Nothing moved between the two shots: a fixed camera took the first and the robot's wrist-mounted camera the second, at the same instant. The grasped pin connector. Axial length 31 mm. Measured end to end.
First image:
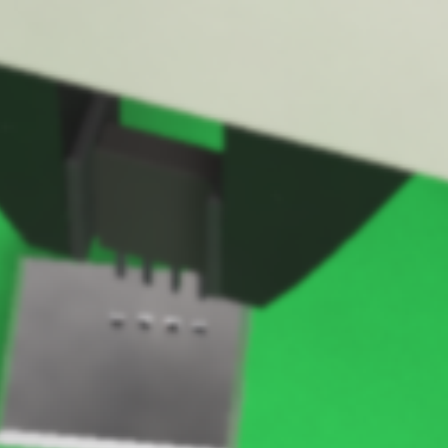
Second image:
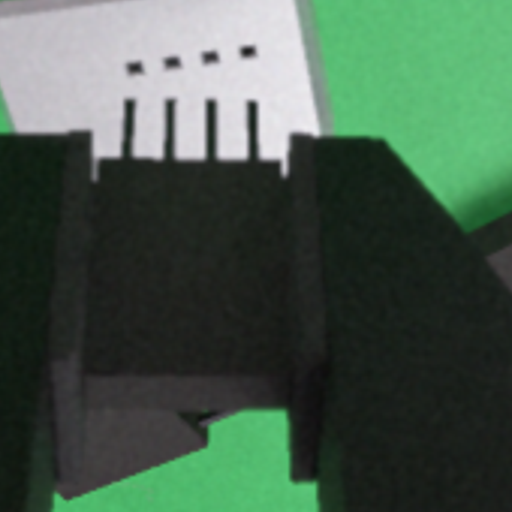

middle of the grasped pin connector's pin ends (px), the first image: (161,285)
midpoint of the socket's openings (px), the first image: (158,324)
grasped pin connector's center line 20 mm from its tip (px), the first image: (161,199)
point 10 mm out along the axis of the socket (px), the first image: (157,283)
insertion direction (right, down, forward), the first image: [0.02, 0.55, 0.84]
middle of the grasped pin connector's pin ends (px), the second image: (191,102)
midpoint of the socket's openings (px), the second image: (191,60)
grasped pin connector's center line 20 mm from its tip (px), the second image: (188,279)
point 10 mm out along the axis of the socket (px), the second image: (190,137)
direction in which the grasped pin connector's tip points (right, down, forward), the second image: [-0.02, -0.64, 0.77]
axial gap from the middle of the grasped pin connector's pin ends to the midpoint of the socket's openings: 7.2 mm
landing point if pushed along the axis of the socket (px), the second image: (191,48)
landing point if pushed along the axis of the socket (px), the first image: (162,315)
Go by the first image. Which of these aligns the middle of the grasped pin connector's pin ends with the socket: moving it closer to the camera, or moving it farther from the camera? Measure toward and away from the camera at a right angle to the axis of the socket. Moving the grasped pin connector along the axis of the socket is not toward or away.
closer
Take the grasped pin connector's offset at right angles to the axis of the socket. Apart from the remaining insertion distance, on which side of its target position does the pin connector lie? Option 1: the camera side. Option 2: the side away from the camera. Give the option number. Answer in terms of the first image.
2
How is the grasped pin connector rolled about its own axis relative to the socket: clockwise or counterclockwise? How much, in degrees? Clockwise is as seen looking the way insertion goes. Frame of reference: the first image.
12° clockwise
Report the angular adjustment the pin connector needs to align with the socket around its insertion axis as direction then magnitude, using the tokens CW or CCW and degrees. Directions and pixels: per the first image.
CCW 12
